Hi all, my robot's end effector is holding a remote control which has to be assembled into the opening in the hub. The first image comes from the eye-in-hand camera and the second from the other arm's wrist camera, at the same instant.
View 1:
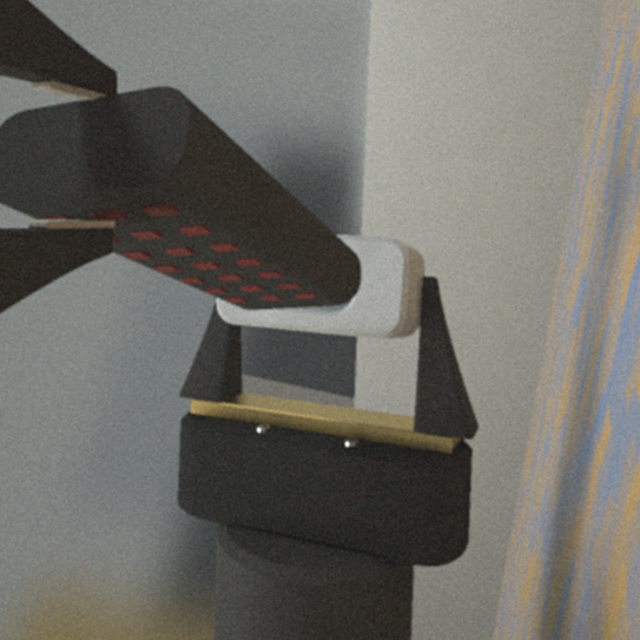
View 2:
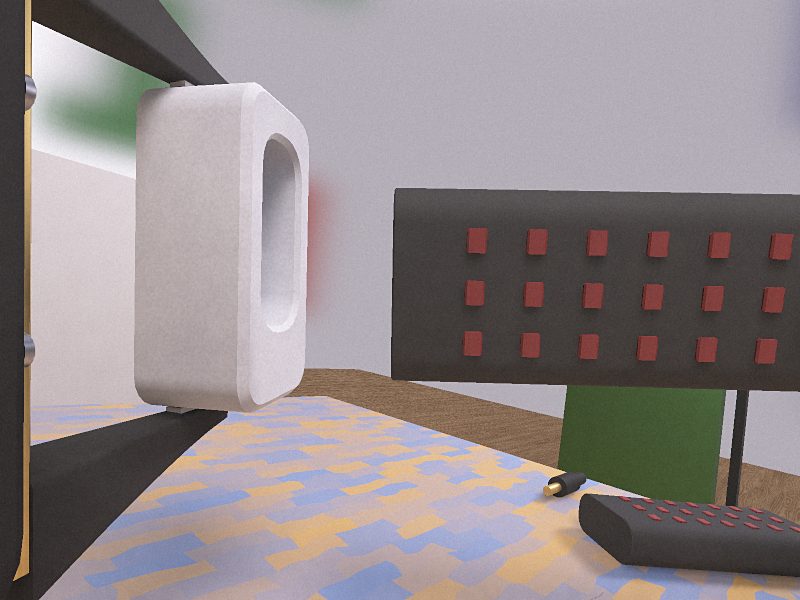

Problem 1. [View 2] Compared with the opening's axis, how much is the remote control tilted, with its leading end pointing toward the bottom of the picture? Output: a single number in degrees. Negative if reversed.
0
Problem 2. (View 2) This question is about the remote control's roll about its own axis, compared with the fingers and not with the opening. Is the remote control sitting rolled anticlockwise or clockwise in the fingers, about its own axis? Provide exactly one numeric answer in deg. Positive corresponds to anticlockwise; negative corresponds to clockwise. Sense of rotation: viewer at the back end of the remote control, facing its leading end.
8
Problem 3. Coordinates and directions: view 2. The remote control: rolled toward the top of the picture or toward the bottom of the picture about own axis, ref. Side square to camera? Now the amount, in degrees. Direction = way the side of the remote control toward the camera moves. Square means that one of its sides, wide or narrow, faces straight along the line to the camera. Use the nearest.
7° down
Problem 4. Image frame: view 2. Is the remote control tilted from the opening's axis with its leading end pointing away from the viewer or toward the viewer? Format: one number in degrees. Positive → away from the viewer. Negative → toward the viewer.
-9
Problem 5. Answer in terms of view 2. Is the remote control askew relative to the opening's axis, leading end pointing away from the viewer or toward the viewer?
Toward
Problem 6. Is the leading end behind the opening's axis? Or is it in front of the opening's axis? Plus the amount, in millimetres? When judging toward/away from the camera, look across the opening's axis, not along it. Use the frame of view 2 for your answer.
1.0 mm in front
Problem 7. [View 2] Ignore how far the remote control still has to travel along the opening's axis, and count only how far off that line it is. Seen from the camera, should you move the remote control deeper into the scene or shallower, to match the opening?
Deeper
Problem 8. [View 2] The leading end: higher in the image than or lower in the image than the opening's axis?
Lower
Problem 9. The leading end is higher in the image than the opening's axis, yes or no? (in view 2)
No
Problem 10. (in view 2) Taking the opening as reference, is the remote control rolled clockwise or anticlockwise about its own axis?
Anticlockwise
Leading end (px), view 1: (294, 278)
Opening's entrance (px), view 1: (295, 280)
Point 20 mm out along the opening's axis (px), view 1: (271, 276)
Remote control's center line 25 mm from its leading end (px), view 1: (260, 257)
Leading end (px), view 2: (393, 285)
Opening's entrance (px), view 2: (283, 234)
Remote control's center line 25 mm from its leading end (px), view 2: (504, 287)
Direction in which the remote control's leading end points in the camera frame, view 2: [-1.00, -0.02, 0.03]
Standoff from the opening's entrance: 27.1 mm
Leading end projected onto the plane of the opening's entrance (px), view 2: (281, 282)
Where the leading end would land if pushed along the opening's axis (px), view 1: (325, 284)
